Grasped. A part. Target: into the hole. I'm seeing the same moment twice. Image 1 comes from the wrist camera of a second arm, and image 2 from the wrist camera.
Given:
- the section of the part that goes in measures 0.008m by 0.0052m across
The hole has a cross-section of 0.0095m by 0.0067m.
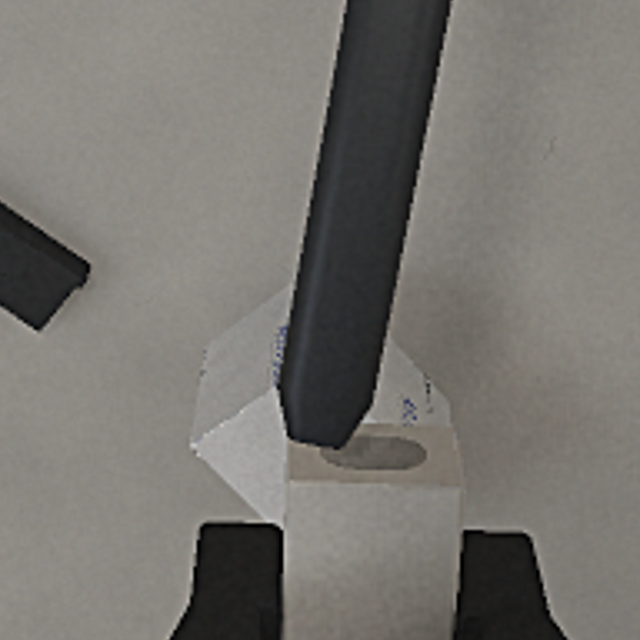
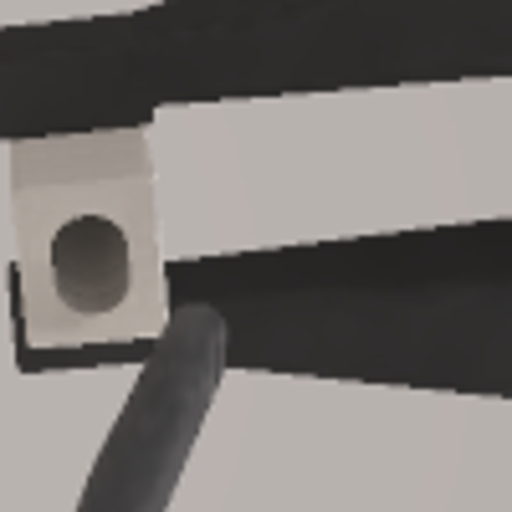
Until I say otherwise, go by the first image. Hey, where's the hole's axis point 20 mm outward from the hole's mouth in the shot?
(385, 239)
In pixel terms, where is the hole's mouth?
(373, 452)
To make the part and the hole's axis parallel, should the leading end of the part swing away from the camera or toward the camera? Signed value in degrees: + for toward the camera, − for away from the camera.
-12
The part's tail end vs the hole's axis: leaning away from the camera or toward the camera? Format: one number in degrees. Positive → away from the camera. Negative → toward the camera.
12
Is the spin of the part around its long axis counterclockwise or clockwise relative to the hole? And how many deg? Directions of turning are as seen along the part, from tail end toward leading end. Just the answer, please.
Clockwise, 8°
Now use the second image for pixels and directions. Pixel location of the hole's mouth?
(91, 265)
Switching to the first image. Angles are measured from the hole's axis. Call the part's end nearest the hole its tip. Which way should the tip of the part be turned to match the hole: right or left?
Right
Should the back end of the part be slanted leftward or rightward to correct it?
It should be slanted leftward.
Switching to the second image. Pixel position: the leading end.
(201, 335)
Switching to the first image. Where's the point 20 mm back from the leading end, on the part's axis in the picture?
(360, 202)
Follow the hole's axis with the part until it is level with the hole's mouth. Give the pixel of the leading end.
(313, 497)
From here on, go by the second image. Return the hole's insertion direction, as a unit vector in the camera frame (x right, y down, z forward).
[0.10, -0.41, 0.91]
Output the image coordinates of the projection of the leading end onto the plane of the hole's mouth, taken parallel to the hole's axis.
(196, 310)
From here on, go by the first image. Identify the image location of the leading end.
(315, 441)
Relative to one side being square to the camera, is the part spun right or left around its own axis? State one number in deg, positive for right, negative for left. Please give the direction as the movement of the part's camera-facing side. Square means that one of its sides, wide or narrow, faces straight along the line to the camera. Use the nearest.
-4
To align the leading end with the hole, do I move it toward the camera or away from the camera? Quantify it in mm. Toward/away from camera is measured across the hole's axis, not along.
Away, 9 mm
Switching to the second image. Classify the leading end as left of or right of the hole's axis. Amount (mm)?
Right, 8 mm
